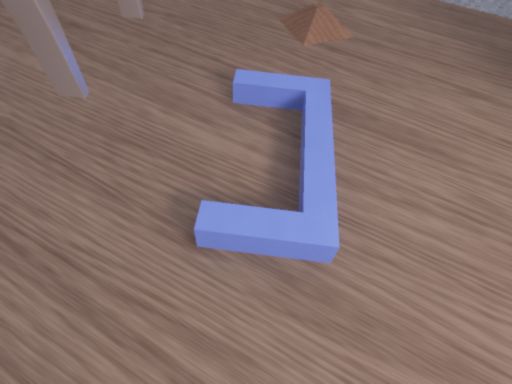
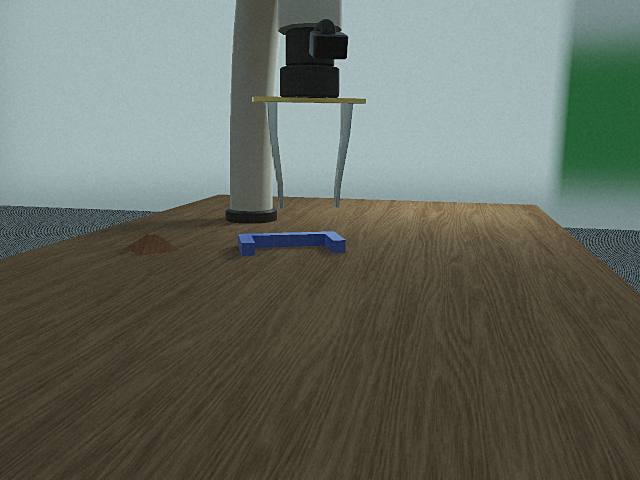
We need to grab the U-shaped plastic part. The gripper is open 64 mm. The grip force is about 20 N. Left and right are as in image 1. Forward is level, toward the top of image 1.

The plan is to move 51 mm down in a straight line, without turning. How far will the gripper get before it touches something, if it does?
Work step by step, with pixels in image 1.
Path of the gripper's tip: (107, 49) to (135, 133)
Height above the table: 68 mm to 17 mm
Nothing is in the way.
Answer: All the way
